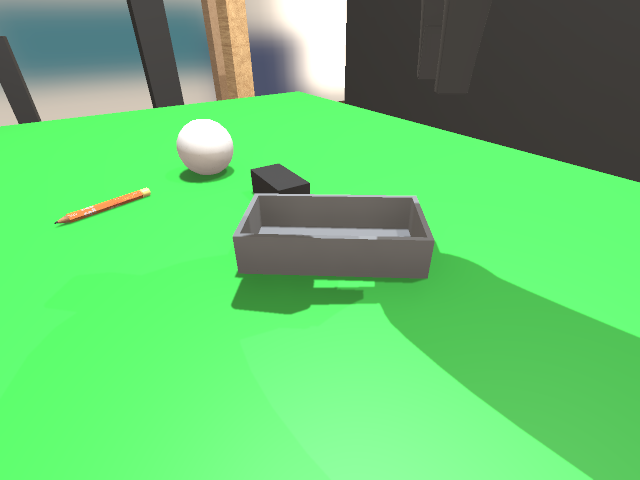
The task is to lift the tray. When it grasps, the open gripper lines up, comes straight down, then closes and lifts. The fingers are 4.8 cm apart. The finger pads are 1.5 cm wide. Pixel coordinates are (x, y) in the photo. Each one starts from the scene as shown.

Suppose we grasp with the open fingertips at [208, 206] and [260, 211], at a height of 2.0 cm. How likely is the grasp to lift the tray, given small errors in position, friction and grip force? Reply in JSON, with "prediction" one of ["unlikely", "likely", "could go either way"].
{"prediction": "unlikely"}

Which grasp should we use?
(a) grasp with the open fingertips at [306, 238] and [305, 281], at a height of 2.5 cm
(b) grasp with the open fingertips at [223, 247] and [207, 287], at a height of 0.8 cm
(a)

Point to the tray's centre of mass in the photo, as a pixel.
[333, 237]

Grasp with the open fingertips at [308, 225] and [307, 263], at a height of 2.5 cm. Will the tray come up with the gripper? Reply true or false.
true

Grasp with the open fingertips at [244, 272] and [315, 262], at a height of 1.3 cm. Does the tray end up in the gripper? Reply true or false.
false

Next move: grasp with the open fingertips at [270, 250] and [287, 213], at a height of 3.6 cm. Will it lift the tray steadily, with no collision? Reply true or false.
false
